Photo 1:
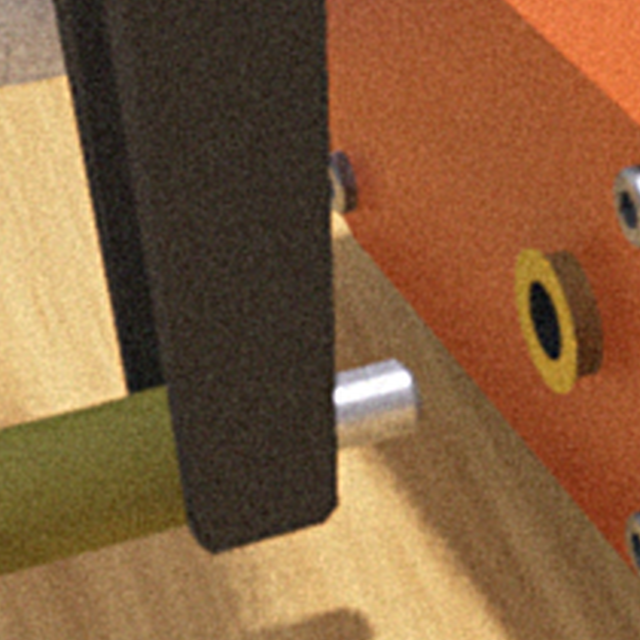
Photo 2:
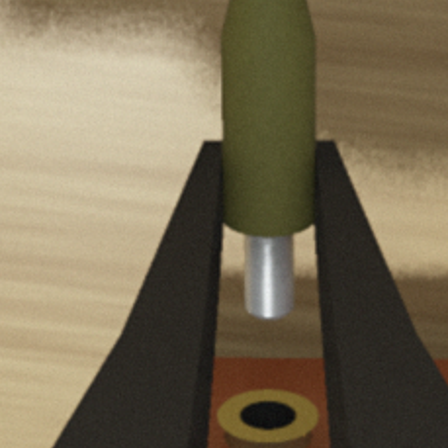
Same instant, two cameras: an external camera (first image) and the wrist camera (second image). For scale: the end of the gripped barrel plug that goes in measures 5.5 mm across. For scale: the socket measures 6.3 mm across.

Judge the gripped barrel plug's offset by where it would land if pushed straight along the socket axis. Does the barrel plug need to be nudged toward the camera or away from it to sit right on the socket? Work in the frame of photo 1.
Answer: Toward it

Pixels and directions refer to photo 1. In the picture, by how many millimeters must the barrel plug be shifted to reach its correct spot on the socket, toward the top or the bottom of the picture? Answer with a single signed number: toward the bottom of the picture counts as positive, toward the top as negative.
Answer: -2.7 mm

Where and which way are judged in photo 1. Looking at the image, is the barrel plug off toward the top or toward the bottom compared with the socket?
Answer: It's off toward the bottom of the image.
